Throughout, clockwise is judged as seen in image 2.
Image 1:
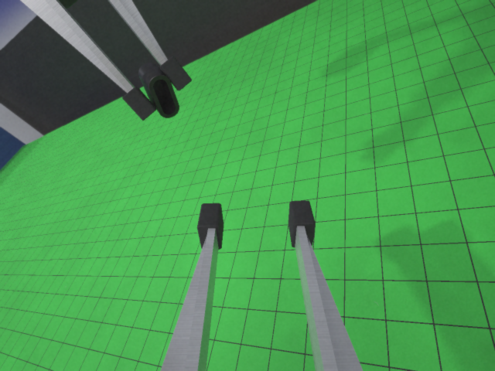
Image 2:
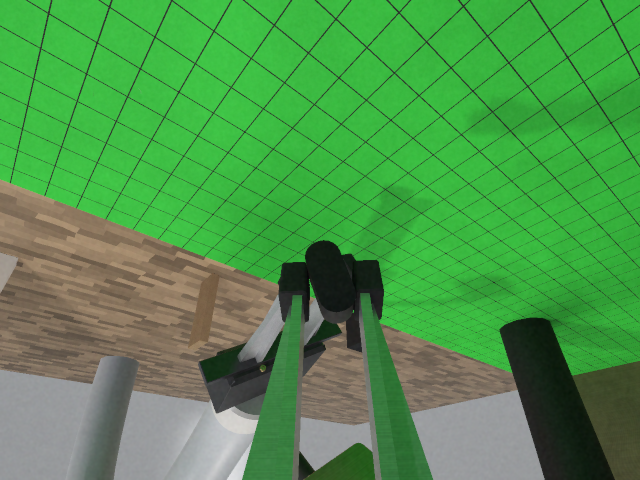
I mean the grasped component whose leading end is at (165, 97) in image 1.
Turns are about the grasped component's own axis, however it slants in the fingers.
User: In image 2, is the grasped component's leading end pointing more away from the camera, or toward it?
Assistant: Away
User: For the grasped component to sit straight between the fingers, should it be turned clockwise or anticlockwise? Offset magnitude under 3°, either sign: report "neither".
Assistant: Clockwise
